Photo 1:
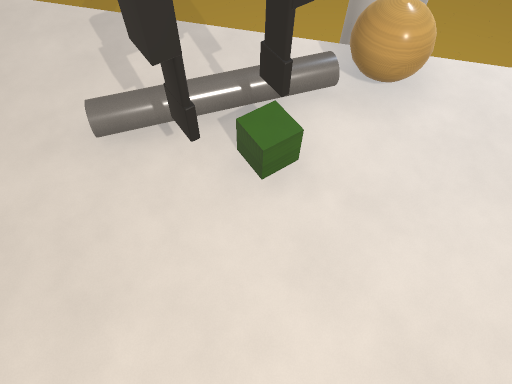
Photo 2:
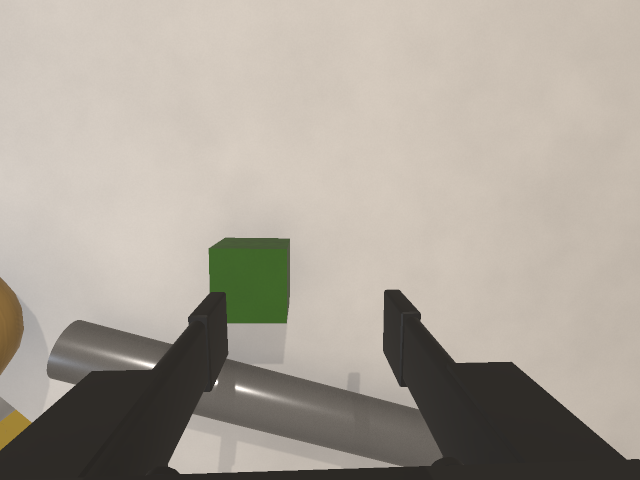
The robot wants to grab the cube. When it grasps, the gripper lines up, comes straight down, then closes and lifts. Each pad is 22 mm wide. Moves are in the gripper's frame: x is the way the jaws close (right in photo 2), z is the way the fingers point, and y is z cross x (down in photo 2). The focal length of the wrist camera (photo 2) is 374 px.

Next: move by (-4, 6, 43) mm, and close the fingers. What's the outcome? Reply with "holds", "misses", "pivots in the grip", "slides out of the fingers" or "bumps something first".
bumps something first
